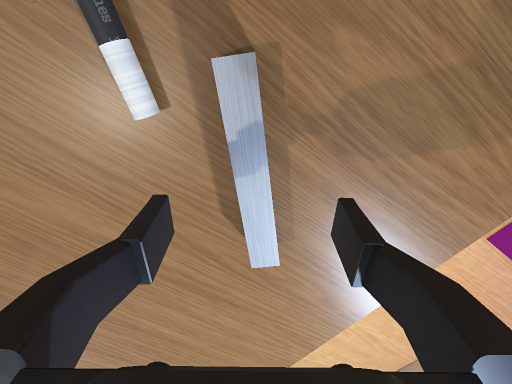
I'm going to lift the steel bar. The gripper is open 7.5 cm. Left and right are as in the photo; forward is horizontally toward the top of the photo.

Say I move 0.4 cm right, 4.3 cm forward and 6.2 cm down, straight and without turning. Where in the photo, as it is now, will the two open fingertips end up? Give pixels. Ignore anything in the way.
[196, 94] and [323, 96]

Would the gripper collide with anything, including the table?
No
